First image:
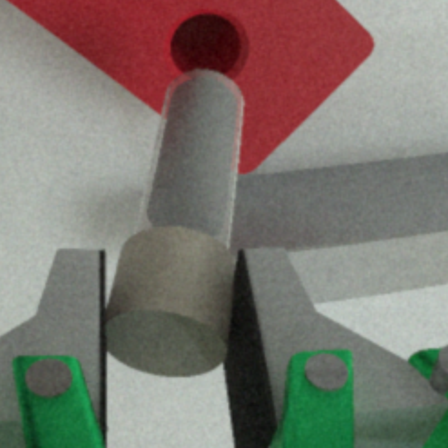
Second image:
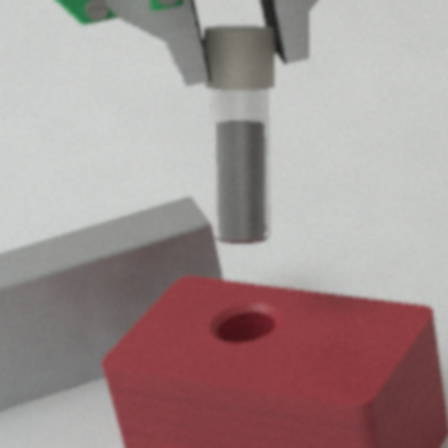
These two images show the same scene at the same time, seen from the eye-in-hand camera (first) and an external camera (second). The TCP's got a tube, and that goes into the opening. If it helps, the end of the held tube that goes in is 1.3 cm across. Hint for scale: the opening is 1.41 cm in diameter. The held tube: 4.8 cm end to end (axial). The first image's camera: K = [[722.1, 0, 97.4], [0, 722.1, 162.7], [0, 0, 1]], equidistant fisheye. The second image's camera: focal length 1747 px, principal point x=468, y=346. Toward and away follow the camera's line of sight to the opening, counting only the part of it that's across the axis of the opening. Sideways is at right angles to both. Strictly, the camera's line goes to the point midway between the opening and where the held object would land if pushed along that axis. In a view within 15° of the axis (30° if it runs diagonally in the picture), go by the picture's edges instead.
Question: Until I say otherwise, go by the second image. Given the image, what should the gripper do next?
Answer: Swing the tube's rear end 10° left and 17° towards the camera, pivoting on its tip. Move the tube 3.3 mm left and 0.5 mm towards the camera. Then guide it straight in.
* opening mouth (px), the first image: x=206, y=49
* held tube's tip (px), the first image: x=205, y=97
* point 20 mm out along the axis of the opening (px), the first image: x=222, y=92
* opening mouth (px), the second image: x=245, y=322
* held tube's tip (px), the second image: x=242, y=238
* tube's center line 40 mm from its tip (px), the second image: x=239, y=63
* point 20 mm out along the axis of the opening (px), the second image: x=229, y=250
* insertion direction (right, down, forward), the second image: [0.10, 0.83, 0.56]
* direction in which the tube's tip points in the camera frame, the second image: [-0.02, 0.96, 0.27]
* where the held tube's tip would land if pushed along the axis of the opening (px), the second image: x=258, y=318
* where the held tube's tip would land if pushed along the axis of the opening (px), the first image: x=189, y=50
